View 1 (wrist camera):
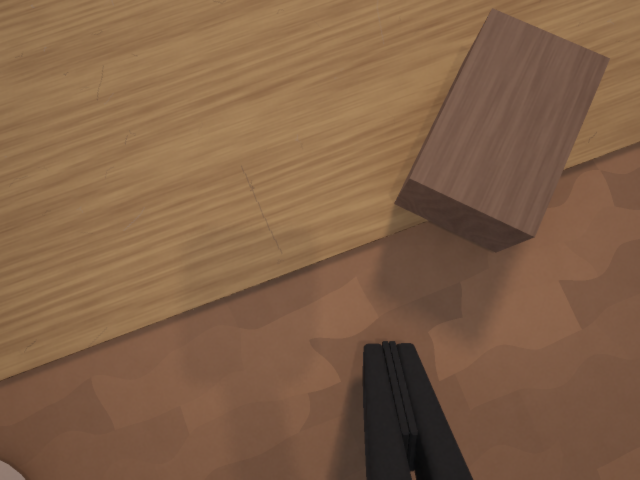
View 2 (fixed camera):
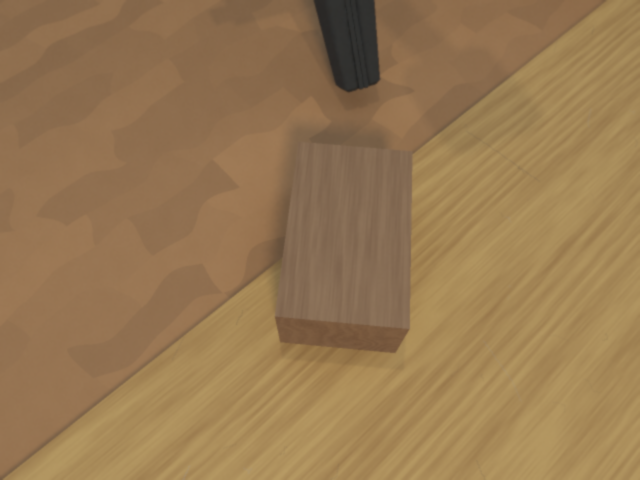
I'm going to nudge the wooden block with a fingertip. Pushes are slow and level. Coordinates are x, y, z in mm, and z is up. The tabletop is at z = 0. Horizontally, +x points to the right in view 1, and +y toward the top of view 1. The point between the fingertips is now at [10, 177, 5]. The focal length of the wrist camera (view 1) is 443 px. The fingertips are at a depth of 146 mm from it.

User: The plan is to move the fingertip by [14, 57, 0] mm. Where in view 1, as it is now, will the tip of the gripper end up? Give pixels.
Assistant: [423, 191]

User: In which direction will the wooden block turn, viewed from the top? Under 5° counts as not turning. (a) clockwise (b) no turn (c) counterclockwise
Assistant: a

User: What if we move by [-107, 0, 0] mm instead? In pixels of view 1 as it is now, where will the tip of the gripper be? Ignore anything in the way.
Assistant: [62, 357]

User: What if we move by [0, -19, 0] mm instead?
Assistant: [389, 418]
